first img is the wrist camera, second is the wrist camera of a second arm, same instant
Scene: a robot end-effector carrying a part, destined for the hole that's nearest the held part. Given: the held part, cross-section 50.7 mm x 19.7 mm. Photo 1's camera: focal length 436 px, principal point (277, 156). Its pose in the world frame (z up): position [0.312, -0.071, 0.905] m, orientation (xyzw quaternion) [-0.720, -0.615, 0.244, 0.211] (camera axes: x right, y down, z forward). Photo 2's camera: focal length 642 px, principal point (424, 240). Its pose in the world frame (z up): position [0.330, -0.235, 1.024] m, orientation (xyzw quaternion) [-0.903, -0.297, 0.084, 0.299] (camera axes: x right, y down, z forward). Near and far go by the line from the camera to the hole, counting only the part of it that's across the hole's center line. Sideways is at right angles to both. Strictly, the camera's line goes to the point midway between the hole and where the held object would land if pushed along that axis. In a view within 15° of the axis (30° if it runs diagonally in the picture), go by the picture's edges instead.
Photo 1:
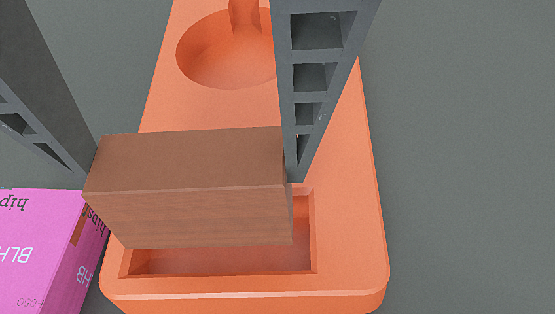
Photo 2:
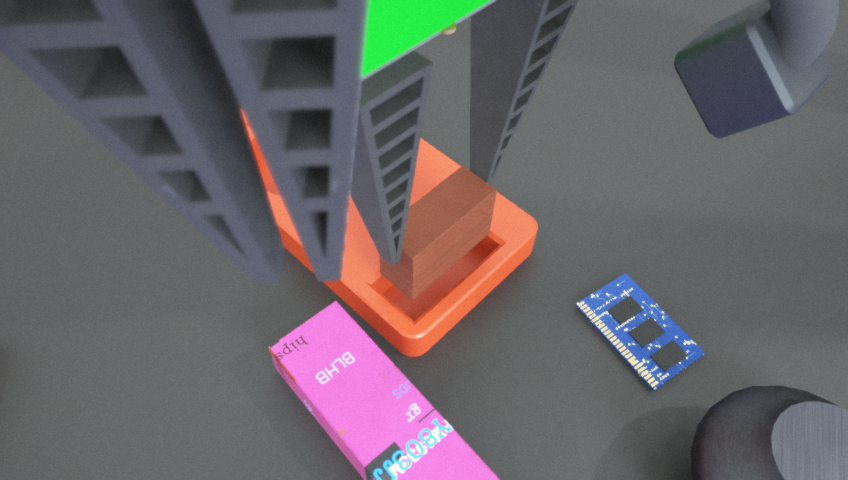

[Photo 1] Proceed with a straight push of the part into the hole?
Yes. It's lined up and straight, so push it straight in.
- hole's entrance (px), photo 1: (220, 230)
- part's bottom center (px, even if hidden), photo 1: (211, 218)
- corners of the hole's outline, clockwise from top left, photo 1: (142, 198), (308, 191), (310, 267), (124, 272)
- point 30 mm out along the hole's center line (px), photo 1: (198, 178)
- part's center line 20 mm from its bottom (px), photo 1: (196, 183)
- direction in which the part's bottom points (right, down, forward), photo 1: [0.09, 0.60, 0.79]
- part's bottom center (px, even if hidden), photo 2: (436, 253)
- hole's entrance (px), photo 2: (437, 261)
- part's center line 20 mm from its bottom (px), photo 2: (438, 226)
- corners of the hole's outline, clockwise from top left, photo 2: (371, 281), (457, 210), (500, 242), (414, 319)
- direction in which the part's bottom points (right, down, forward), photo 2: [-0.03, 0.59, 0.81]
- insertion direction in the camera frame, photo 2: [-0.03, 0.59, 0.81]
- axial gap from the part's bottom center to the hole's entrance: 8 mm
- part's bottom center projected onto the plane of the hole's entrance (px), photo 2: (435, 263)
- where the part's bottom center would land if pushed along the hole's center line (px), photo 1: (216, 230)
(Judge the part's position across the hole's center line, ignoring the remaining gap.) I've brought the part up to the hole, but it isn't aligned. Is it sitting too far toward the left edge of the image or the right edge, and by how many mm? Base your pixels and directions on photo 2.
The left edge, 1 mm
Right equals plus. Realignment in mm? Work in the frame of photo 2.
1 mm
